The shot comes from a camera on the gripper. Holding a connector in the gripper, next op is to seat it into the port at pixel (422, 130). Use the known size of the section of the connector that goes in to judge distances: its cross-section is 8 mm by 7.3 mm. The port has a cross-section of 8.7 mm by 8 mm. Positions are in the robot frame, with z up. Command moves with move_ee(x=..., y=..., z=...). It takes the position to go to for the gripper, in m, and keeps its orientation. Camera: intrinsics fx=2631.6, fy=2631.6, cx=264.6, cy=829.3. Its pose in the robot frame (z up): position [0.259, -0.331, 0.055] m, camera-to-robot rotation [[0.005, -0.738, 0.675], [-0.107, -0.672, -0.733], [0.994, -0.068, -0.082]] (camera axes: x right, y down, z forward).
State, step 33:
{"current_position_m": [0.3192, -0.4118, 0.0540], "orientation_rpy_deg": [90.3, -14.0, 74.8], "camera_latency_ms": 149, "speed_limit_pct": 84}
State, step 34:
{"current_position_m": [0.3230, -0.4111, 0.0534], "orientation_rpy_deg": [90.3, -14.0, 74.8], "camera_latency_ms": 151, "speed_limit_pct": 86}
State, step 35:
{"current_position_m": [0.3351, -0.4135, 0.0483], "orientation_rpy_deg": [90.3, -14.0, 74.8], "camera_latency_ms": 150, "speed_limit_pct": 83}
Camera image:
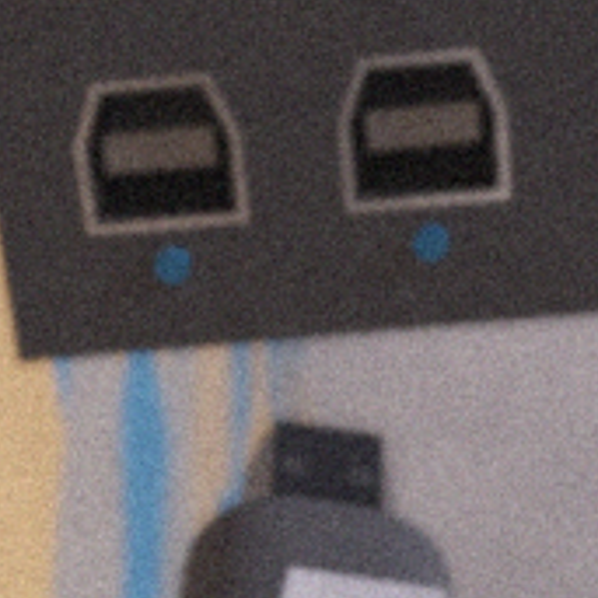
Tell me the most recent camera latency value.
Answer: 150 ms
